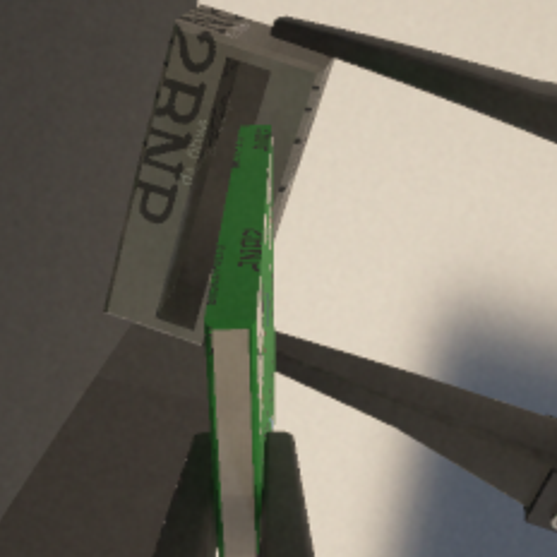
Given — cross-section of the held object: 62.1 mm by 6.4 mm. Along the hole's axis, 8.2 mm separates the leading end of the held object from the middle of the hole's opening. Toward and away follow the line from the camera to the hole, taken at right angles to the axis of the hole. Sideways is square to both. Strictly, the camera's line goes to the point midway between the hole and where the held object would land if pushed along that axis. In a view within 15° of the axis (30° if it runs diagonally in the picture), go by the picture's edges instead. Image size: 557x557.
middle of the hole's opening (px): (208, 201)
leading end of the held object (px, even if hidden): (258, 264)
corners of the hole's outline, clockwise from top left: (226, 56), (271, 71), (194, 331), (155, 317)
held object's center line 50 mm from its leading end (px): (249, 378)
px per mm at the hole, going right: 4.5
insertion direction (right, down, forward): [0.14, -0.54, 0.83]
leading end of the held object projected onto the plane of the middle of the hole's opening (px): (265, 249)
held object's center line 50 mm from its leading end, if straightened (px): (202, 381)

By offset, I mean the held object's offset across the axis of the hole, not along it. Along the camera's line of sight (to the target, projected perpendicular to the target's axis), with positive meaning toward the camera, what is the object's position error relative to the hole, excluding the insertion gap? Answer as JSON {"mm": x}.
{"mm": -3.2}

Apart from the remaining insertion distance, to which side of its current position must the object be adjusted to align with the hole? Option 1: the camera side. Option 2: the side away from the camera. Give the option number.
1

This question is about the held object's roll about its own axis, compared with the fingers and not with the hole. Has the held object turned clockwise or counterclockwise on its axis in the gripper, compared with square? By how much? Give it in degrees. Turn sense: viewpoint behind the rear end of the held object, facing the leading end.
0.0°

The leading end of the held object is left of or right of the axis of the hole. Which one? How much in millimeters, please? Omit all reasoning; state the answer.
right, 16.3 mm

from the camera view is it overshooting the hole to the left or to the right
to the right

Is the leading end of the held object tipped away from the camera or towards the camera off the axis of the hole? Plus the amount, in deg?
away, 5.6°

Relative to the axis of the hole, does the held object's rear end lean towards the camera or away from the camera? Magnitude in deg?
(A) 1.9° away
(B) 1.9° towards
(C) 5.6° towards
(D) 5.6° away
C

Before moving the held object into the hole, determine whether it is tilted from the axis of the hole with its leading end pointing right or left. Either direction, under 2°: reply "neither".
left

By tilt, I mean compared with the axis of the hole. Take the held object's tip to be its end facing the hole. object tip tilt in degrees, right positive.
-7.6

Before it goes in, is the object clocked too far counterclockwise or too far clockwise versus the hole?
counterclockwise
